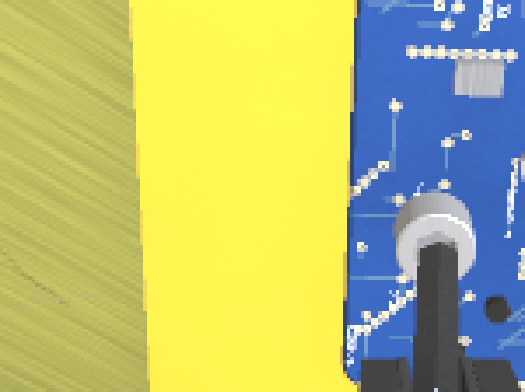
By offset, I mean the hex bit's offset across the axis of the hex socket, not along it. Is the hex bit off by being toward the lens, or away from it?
Toward the lens, 1.2 mm.
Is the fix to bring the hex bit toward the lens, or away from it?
Away from the lens, 1.2 mm.
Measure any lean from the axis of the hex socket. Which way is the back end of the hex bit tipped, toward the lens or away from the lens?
Away from the lens
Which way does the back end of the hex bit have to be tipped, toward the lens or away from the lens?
Toward the lens
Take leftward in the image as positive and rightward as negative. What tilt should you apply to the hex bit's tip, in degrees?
3.8°
